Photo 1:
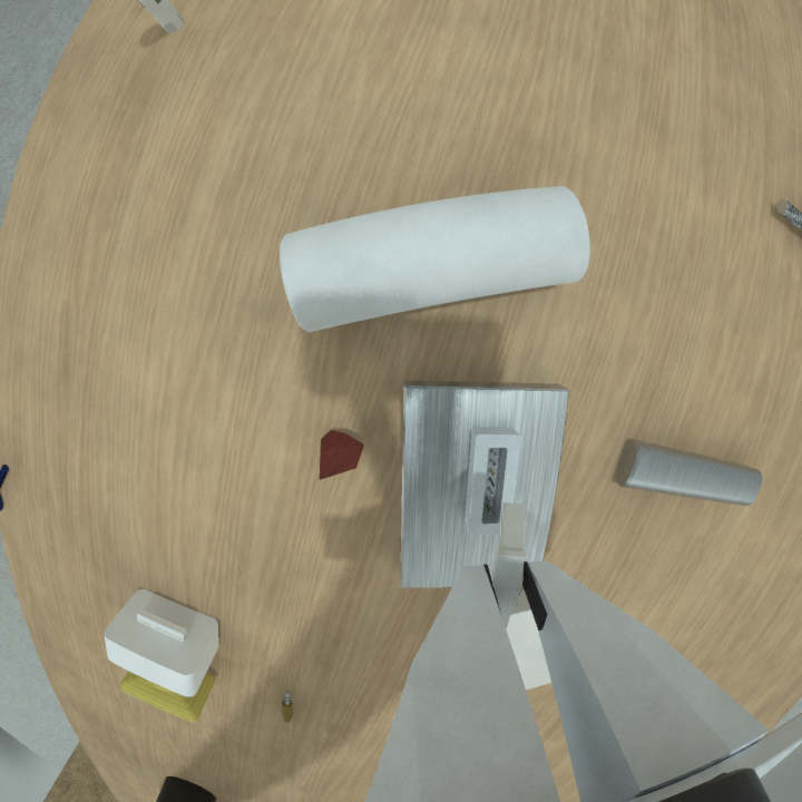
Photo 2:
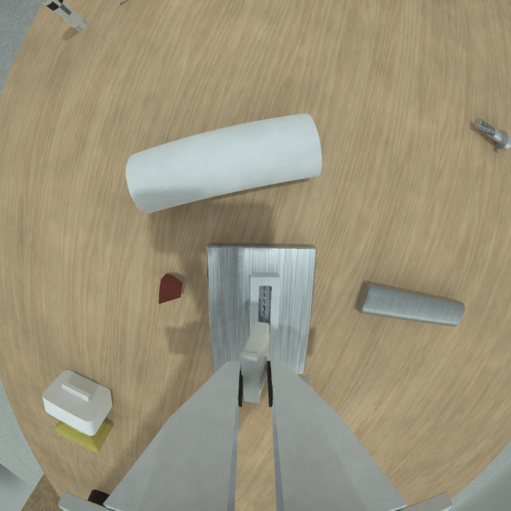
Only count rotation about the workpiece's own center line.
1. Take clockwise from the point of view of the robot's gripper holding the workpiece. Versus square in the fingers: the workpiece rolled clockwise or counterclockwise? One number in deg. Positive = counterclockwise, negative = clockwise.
2
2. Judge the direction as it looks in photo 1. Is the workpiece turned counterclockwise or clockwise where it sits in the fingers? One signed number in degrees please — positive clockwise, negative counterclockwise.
-2
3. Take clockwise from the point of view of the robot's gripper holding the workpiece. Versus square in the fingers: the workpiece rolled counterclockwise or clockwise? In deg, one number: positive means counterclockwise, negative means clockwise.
2
